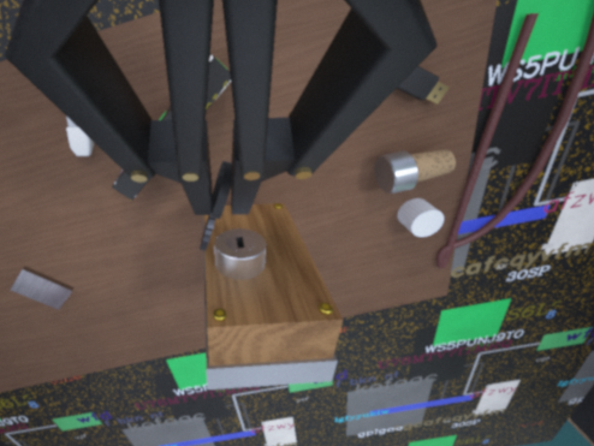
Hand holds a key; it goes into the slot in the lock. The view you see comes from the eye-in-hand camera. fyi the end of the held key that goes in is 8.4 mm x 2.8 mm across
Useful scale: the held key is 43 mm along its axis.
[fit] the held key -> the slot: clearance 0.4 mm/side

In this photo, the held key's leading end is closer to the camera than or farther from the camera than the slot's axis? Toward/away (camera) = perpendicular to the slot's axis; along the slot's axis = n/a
Closer
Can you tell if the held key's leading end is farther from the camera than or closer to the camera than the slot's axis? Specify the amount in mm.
9 mm closer
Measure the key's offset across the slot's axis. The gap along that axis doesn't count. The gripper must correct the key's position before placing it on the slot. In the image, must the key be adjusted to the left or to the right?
To the right
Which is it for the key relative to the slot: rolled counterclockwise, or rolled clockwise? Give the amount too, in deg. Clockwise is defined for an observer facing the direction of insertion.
Hard to tell from this view: probably between 25° clockwise and 4° counterclockwise. I'd look again from closer, or from another side.
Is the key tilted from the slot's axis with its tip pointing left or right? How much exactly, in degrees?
17° left
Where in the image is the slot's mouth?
(240, 242)
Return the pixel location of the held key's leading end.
(202, 248)
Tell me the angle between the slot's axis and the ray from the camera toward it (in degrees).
54
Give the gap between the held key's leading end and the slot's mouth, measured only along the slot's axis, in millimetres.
4
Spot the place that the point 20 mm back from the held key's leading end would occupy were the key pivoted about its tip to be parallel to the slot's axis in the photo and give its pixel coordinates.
(200, 211)
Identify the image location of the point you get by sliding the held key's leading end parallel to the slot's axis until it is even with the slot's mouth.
(203, 254)
